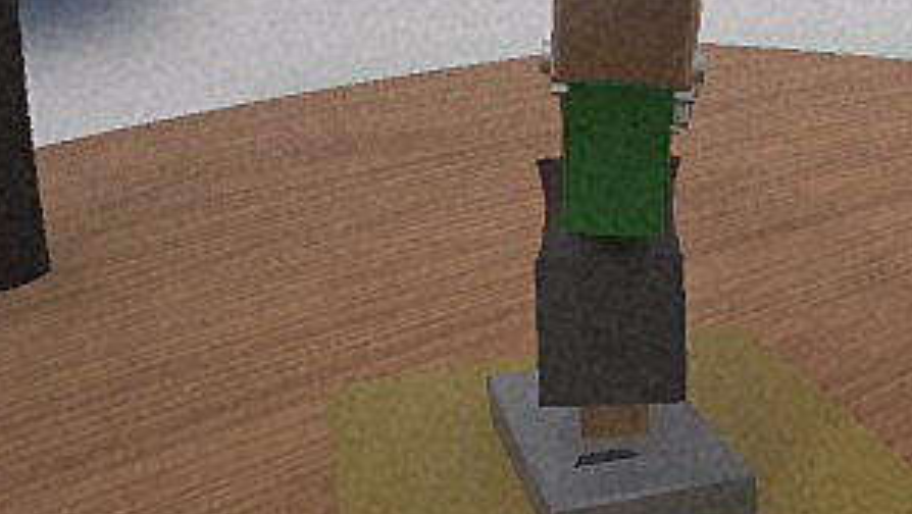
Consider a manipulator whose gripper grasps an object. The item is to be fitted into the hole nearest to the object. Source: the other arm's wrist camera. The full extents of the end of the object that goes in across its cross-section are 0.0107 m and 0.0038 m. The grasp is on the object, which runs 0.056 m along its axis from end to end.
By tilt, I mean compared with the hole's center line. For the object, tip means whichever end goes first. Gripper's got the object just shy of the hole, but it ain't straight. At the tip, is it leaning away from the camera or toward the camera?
Toward
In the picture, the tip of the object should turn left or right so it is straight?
right
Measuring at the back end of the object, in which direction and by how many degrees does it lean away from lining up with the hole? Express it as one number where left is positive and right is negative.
-2°
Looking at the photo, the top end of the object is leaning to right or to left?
right
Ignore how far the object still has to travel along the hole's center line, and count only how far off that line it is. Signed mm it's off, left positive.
-1.9 mm
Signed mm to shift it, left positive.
1.9 mm
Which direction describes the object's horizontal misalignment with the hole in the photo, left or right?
Right
